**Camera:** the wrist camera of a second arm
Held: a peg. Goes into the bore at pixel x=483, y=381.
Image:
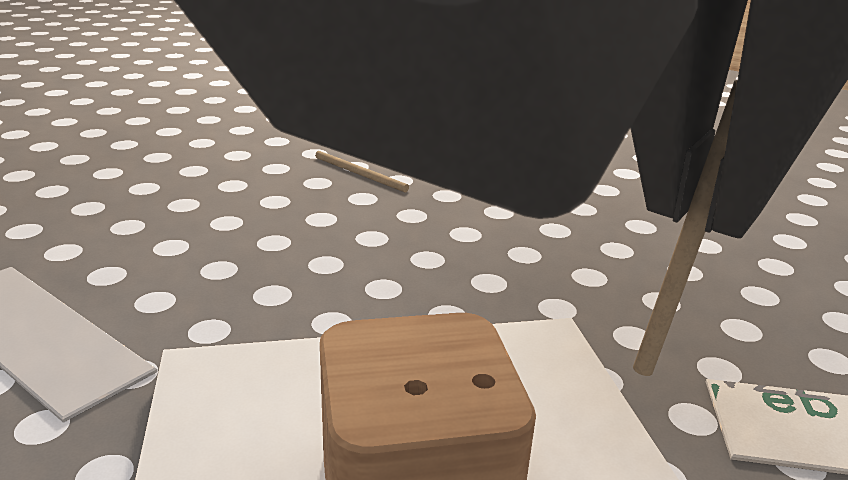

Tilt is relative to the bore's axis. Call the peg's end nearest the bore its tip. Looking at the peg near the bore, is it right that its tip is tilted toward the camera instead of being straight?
Yes
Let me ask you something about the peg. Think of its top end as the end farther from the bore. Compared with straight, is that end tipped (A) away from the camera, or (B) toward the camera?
A
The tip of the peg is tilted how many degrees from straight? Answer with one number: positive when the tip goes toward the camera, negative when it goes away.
+2°
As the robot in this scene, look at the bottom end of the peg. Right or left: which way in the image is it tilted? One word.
left
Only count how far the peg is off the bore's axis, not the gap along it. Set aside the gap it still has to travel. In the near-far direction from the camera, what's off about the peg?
It's too far from the camera.
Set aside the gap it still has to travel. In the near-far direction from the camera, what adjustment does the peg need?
Move it nearer the camera.
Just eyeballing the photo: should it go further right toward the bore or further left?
It should go further left.
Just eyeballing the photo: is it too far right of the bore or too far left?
It's too far right.
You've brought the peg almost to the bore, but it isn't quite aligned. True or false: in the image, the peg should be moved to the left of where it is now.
True
